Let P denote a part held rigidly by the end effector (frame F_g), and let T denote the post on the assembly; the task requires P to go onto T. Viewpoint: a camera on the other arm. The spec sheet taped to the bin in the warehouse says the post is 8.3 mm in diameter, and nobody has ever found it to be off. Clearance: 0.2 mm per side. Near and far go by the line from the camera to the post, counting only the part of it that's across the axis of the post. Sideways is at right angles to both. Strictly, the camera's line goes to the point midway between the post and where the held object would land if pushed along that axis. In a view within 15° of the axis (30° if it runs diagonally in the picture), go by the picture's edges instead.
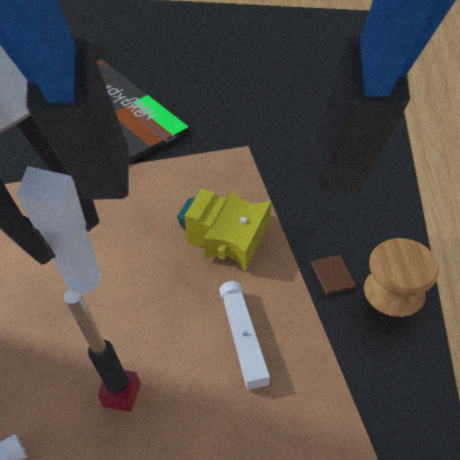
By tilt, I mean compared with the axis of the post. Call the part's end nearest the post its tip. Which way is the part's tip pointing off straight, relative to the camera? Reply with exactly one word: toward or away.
away
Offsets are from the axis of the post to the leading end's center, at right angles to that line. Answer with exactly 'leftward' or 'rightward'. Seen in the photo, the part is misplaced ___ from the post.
rightward
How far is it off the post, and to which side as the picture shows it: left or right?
8 mm to the right
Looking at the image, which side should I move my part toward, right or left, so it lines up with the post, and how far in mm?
Left, 8 mm
